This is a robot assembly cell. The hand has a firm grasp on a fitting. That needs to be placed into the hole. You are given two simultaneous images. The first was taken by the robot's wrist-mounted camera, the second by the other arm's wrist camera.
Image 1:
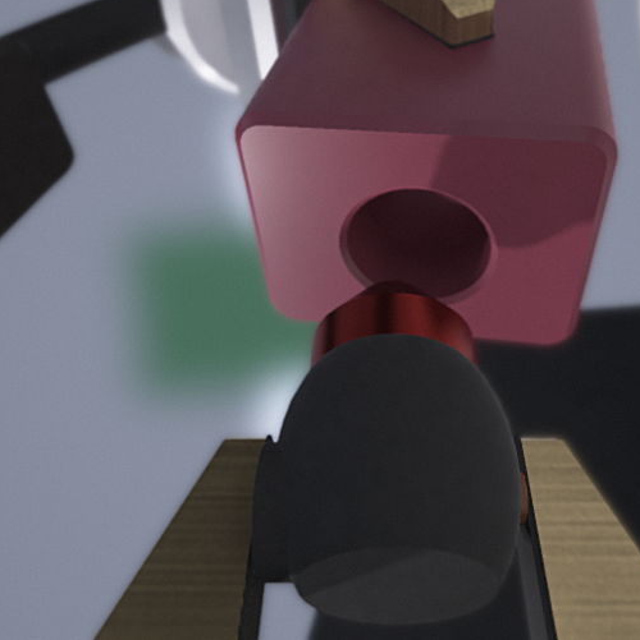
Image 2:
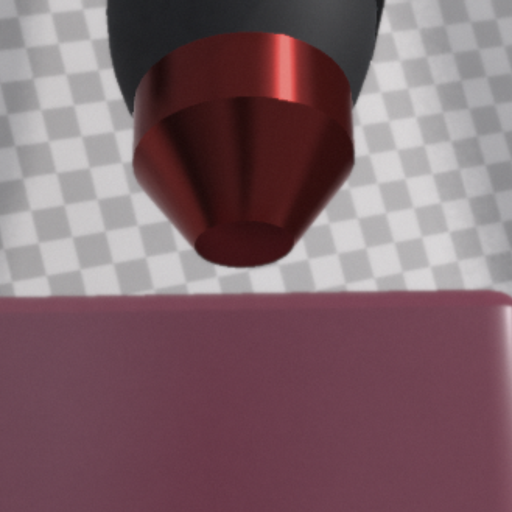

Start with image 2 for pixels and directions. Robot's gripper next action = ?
Tilt the fitting's rear end 10 degrees to the near side, pivoting on its tip. Shift the fitting 1 mm left and 2 mm to the far side. Then slide it straight in.
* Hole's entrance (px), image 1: (416, 252)
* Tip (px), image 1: (391, 304)
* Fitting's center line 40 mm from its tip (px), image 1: (397, 580)
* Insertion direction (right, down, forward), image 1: [0.18, -0.70, 0.69]
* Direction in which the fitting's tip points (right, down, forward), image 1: [0.01, -0.71, 0.70]
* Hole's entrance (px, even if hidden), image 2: (234, 358)
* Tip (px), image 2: (244, 245)
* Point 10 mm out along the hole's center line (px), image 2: (233, 261)
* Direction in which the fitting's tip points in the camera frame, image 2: [0.00, 0.96, -0.27]
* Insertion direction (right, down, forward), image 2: [0.01, 0.99, -0.10]
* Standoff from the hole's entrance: 11 mm
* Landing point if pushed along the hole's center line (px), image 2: (246, 354)
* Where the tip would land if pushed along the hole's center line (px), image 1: (402, 255)

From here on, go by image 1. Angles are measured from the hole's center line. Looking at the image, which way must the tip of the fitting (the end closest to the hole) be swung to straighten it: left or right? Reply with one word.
right
